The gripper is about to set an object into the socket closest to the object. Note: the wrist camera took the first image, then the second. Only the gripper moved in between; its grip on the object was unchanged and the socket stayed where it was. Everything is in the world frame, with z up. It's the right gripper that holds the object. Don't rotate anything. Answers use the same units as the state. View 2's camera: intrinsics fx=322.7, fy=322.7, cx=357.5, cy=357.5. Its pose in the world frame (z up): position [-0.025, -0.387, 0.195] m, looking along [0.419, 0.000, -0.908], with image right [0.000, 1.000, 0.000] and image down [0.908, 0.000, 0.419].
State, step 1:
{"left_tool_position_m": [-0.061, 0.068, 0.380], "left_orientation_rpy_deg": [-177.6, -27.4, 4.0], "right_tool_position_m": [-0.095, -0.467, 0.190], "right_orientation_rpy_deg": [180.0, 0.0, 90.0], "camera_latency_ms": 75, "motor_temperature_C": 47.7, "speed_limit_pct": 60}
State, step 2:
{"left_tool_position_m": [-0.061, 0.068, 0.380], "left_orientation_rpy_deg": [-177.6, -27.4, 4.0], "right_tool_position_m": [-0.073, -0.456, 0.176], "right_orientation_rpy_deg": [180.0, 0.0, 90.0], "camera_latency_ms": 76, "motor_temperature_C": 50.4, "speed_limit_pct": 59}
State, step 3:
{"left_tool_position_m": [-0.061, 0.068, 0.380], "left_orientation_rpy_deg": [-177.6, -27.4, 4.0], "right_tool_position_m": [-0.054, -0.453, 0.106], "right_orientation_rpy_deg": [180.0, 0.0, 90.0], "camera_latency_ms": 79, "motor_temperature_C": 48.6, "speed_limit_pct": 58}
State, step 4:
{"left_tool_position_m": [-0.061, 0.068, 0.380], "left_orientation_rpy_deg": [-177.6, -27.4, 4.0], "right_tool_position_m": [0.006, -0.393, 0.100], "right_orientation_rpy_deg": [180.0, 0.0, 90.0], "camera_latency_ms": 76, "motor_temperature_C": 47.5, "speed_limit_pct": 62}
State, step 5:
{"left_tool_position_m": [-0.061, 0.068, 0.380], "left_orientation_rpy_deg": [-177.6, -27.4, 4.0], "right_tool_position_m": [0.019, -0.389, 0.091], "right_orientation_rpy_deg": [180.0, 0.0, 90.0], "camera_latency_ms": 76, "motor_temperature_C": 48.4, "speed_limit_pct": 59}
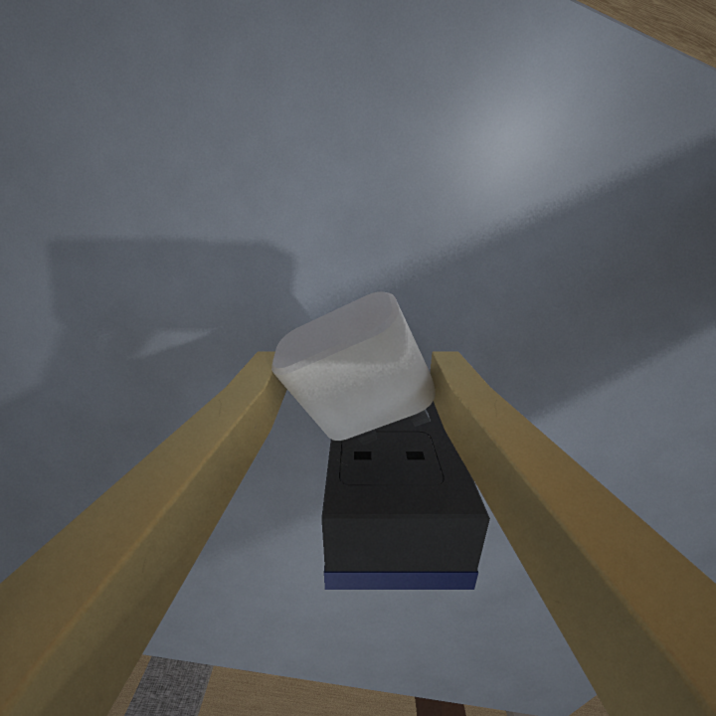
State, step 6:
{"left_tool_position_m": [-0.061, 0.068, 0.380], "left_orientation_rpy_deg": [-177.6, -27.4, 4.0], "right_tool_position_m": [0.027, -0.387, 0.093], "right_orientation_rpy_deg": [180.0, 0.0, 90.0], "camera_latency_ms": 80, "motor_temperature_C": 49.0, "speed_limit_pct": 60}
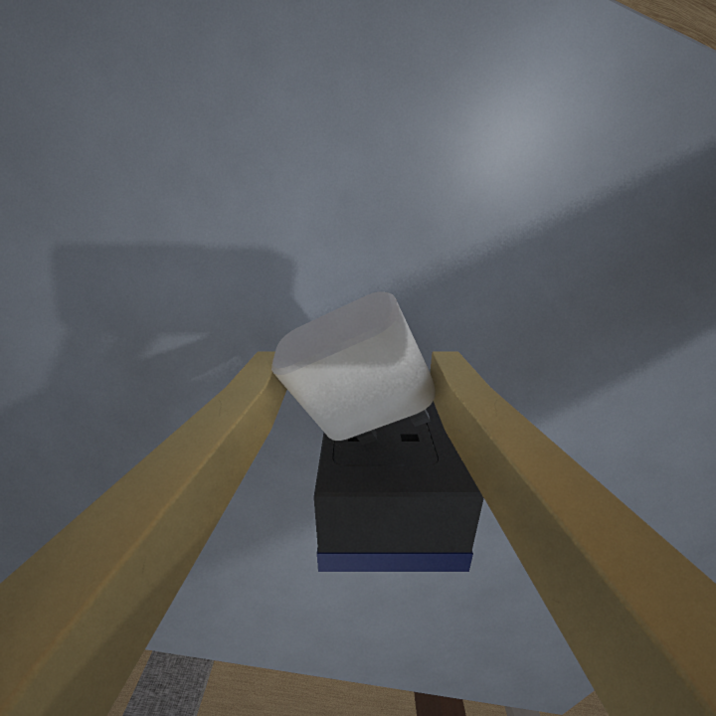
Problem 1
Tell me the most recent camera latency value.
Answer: 80 ms
